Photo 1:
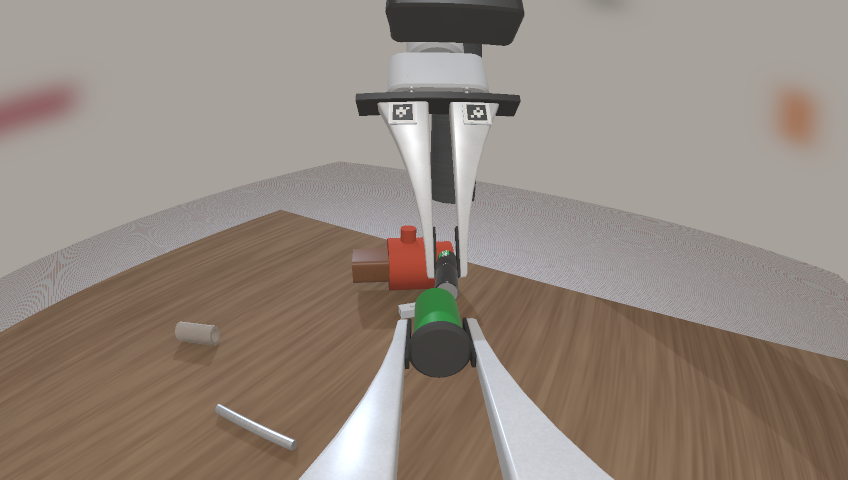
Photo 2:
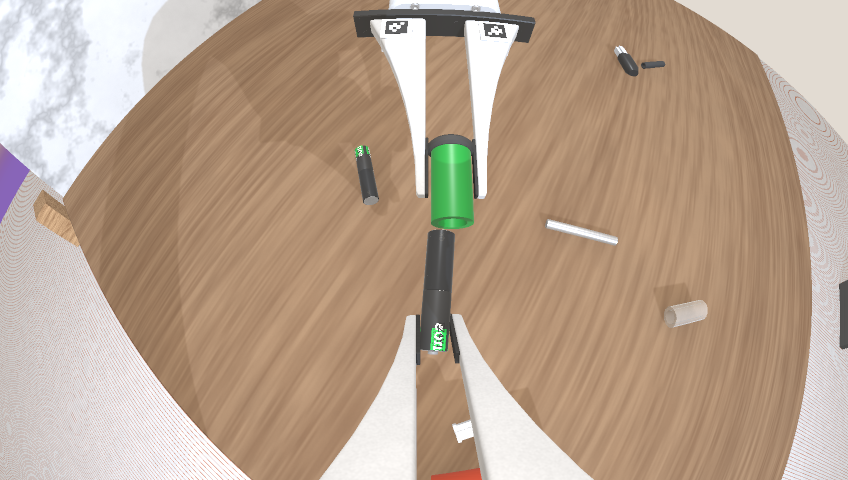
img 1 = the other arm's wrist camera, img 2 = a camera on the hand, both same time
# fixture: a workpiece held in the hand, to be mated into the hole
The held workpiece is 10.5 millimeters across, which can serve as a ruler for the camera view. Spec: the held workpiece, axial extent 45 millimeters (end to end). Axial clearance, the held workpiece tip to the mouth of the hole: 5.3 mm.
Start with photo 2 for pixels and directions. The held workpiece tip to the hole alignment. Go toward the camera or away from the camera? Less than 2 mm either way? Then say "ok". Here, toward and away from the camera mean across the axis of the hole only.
Away
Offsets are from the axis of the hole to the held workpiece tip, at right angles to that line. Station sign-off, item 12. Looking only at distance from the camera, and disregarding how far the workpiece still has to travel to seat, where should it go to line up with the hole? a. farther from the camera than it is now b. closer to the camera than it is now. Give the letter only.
a
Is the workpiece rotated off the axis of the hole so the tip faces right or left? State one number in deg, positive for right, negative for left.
4
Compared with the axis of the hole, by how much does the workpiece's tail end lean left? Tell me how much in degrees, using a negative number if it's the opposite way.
4
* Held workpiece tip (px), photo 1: (446, 293)
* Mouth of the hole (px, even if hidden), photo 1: (435, 307)
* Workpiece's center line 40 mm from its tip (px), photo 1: (446, 261)
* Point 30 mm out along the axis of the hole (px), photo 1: (433, 282)
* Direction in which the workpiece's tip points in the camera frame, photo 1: [-0.07, 0.27, -0.96]
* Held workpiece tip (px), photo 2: (441, 233)
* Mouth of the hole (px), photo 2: (452, 223)
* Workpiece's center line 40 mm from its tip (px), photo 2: (433, 339)
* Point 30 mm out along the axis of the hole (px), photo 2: (453, 299)
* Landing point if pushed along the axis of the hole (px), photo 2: (441, 220)
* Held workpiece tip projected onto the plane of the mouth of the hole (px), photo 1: (447, 298)
